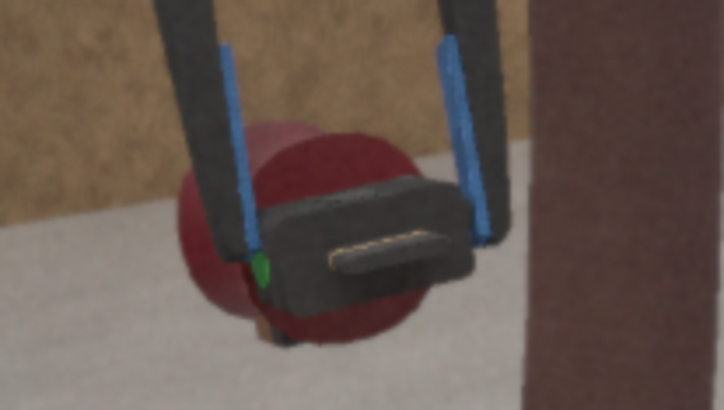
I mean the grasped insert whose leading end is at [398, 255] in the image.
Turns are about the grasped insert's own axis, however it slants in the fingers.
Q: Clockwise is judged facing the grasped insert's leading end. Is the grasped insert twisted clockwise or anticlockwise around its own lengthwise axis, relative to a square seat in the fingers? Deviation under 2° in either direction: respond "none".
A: anticlockwise

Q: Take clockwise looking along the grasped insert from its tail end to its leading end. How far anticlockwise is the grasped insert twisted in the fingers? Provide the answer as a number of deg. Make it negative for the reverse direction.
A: -9

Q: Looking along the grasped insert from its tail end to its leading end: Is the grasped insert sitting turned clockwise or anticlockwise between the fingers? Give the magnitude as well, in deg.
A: clockwise, 9°

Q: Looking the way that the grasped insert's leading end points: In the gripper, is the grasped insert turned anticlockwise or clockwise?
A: clockwise
